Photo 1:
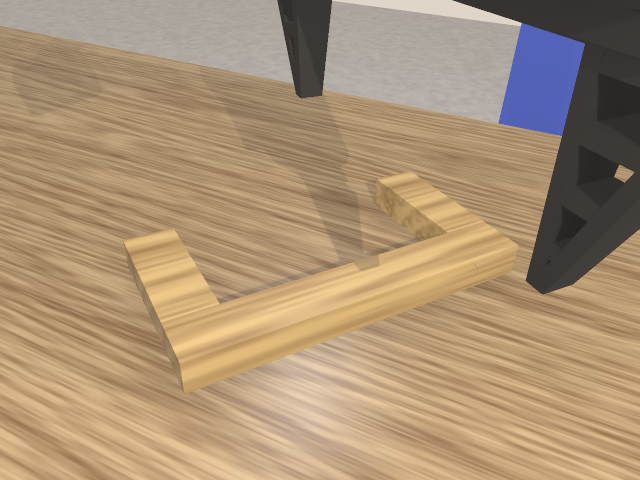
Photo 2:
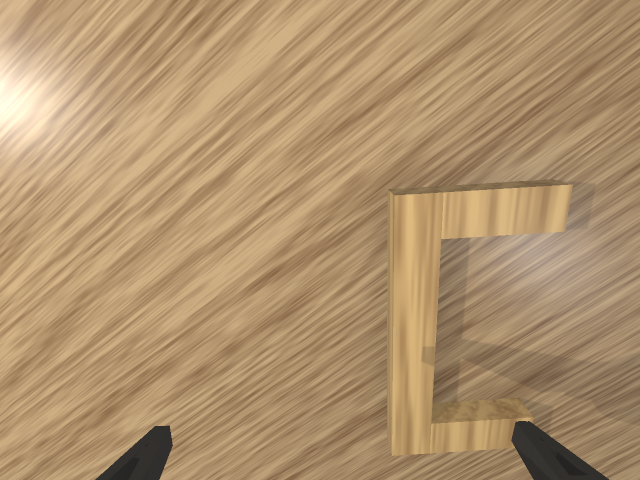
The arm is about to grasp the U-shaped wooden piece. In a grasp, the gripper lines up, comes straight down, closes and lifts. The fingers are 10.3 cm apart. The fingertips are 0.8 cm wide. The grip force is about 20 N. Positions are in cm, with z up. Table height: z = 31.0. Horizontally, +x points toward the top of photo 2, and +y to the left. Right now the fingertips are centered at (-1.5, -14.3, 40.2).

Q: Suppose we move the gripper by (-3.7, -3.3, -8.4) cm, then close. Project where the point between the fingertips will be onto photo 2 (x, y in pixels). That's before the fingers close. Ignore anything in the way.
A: (389, 358)

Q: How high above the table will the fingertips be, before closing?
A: 0.9 cm

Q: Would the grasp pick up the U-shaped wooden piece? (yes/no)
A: yes

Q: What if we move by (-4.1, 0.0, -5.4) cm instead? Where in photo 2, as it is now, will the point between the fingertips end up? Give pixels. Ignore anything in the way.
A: (332, 405)

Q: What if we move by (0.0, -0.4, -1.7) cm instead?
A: (350, 391)
